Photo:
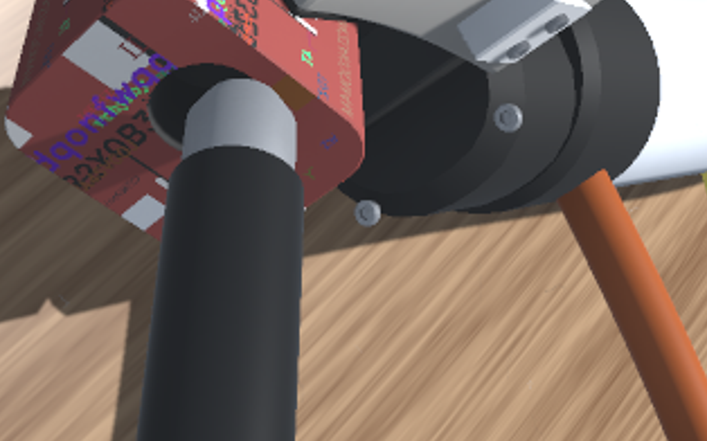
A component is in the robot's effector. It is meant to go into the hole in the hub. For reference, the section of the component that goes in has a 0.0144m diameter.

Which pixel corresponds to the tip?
[242, 107]

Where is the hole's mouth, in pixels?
[209, 111]

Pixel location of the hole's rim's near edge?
[211, 63]

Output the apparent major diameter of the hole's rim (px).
123 px

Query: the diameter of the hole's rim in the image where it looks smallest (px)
94 px

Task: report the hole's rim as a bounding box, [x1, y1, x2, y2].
[147, 63, 270, 157]

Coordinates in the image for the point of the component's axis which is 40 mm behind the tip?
[222, 355]

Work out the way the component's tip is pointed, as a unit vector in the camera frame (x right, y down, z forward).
[0.09, -0.85, 0.52]

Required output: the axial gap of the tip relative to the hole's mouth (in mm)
1.3 mm

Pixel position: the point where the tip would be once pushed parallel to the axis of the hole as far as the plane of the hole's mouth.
[242, 101]

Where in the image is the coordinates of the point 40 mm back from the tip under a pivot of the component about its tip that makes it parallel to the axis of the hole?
[231, 338]

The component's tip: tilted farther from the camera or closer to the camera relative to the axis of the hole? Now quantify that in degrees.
Closer, 4 degrees

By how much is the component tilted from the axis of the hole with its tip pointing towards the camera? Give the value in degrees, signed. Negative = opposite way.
4

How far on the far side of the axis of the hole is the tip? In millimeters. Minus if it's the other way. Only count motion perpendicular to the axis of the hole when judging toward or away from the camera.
-2.1

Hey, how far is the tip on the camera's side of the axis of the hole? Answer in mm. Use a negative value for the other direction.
2.1

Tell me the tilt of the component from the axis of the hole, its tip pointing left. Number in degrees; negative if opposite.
-1

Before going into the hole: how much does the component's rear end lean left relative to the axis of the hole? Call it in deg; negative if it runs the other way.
1
